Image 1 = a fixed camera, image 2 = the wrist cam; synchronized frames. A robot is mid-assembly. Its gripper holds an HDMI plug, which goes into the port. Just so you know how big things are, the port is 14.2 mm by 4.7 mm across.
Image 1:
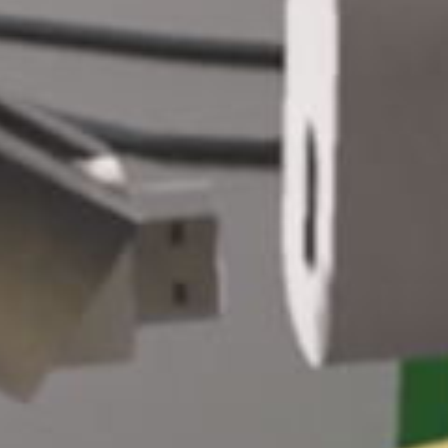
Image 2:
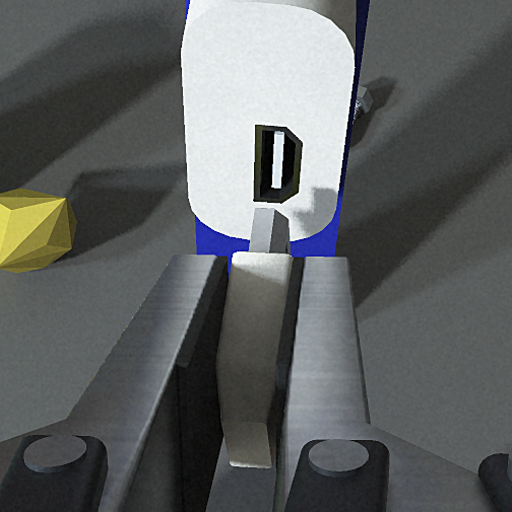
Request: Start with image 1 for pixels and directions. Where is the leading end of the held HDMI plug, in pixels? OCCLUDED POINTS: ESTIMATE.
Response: [218, 252]
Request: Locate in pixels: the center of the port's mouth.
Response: [311, 200]
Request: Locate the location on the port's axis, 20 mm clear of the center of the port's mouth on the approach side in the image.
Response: [111, 214]
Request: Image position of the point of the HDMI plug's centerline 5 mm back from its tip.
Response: [168, 256]
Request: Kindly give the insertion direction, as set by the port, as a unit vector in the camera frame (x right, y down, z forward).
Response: [0.98, -0.08, 0.17]
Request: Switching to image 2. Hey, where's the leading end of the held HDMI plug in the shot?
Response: [274, 238]
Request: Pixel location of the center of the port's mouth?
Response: [277, 166]
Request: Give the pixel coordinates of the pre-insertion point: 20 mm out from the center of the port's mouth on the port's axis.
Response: [267, 278]
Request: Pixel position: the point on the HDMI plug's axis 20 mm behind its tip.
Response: [258, 362]
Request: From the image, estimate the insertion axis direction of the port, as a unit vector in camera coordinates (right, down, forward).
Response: [0.02, -0.78, 0.63]
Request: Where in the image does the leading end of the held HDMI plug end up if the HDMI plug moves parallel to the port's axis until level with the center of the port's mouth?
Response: [278, 188]
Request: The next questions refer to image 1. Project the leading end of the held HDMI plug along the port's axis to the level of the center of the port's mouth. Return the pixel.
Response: [310, 245]
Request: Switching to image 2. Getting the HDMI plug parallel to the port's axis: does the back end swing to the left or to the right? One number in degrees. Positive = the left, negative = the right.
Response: -2
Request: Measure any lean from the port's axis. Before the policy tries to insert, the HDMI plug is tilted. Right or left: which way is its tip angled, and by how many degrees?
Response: Right, 2 degrees
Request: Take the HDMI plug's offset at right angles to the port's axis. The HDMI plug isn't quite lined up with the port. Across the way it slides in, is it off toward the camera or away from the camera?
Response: away
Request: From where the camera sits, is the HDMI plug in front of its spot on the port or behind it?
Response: behind
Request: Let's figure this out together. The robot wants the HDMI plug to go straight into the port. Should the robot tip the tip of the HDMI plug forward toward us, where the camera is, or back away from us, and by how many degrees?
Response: Back away from us, 2 degrees.
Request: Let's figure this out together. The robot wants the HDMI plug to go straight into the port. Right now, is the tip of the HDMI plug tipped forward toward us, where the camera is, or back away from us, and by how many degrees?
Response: Forward toward us, 2 degrees.
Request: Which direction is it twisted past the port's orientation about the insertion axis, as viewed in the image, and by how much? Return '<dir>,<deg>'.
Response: counterclockwise,5
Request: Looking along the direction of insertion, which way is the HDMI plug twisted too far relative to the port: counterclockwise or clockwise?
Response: counterclockwise
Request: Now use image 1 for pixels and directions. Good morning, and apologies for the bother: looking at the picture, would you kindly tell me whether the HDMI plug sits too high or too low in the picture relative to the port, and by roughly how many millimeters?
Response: Too low, by 4 mm
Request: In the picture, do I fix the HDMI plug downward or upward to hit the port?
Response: Fix it upward in the picture.
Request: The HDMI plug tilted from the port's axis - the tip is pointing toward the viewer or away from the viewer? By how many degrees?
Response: 3° toward
